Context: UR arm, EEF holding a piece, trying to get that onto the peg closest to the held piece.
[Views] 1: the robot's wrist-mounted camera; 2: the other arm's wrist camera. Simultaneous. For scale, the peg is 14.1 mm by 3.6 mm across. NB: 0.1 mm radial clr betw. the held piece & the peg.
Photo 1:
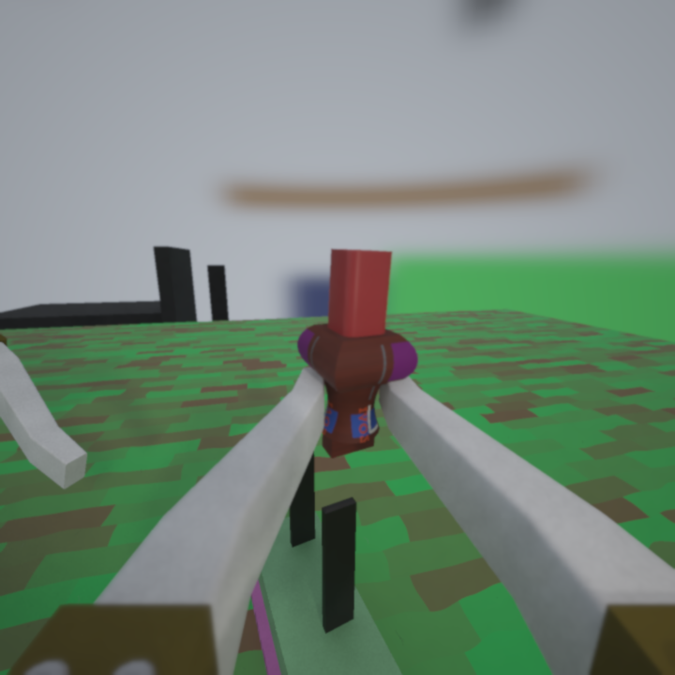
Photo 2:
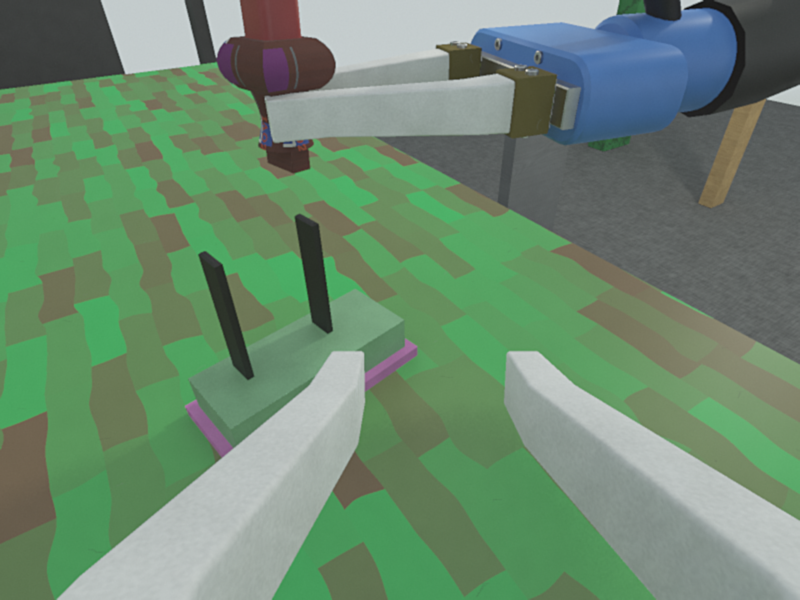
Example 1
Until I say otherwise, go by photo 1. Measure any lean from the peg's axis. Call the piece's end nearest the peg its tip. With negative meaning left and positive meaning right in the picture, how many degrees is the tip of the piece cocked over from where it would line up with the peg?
-2°
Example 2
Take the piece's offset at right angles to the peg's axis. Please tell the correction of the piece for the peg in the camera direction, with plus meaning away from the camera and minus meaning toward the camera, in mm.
-3.7 mm
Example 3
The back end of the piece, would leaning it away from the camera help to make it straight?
Yes
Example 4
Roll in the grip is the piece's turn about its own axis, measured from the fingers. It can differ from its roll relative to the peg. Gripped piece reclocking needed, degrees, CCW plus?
-26°
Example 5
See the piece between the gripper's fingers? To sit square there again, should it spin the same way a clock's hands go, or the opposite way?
It should spin the same way as a clock's hands, by 26°.
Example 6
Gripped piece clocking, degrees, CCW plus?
+26°
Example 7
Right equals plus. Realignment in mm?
-3.2 mm
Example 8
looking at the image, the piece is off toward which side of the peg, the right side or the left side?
the right side
